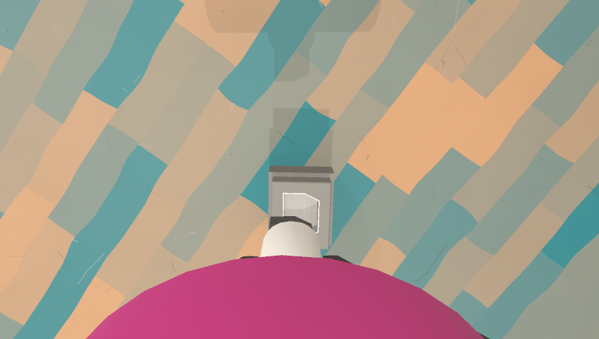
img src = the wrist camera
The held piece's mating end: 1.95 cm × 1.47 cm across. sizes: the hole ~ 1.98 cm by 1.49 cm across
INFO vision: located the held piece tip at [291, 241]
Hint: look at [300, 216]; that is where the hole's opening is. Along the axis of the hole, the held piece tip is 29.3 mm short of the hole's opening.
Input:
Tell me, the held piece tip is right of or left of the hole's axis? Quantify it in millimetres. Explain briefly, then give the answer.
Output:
Tip at [291, 241], hole at [300, 216]
Gap along the axis ≈ 29.3 mm
Pushed straight in, it lands at [291, 216]
Its miss has a component of 8.9 px left
Scale that way ≈ 2.3 px/mm
Offset = 8.9 / 2.3 = 3.9 mm
Final answer: Left, 3.9 mm

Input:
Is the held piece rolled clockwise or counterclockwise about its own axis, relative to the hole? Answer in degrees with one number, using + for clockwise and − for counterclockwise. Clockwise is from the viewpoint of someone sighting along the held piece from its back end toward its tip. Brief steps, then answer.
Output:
Across its tip, its midline runs from [271, 241] to [311, 241]
Matched to the hole, that would run from [271, 241] to [311, 242]
So it's rolled about 2° counterclockwise
Final answer: -2
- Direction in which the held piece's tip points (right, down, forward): [0.00, -0.20, 0.98]
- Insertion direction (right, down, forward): [0.00, -0.20, 0.98]
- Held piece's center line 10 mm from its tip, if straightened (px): [291, 252]
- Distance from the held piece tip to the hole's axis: 3.9 mm
